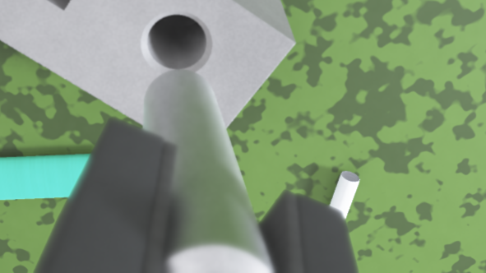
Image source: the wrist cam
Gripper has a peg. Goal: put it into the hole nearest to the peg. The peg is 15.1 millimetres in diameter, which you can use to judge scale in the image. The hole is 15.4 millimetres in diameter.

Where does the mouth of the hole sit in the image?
[176, 44]
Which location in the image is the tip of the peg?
[179, 101]
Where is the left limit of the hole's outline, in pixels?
[146, 42]
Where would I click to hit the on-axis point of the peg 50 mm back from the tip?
[195, 211]
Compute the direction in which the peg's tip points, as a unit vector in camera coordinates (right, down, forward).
[-0.09, -0.20, 0.97]
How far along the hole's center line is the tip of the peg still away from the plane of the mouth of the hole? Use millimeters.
31.1 mm
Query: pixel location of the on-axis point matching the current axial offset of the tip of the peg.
[171, 100]
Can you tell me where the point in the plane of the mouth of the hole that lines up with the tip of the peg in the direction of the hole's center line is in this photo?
[182, 45]
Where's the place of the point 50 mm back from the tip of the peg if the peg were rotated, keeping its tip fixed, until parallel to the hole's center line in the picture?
[168, 266]
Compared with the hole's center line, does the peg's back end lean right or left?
right
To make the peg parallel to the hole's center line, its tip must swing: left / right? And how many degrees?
right, 3.5°
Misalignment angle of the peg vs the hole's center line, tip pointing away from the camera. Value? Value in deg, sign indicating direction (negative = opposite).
10.3
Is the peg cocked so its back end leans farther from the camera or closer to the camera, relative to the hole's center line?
closer
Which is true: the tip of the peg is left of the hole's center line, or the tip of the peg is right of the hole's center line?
right
